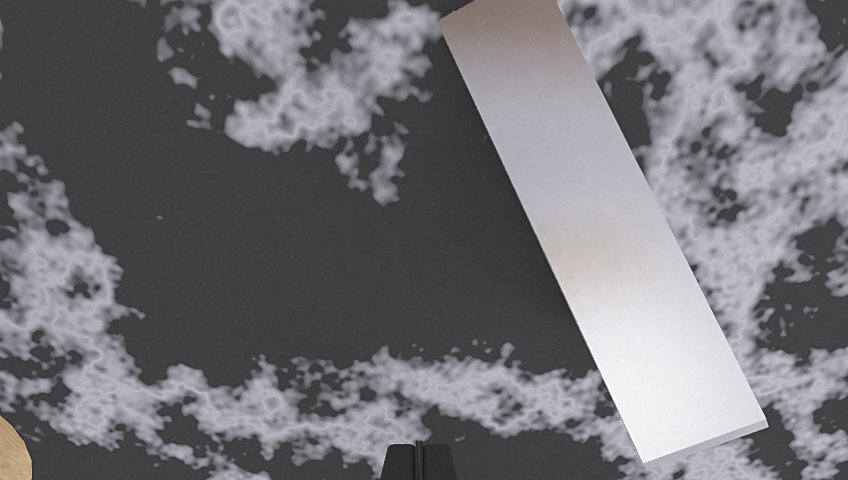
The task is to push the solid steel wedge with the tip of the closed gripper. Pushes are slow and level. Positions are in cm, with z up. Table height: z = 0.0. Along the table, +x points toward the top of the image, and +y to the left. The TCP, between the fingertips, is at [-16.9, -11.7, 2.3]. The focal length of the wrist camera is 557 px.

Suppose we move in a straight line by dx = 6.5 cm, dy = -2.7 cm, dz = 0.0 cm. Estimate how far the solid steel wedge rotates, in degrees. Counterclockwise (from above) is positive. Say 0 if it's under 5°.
-23
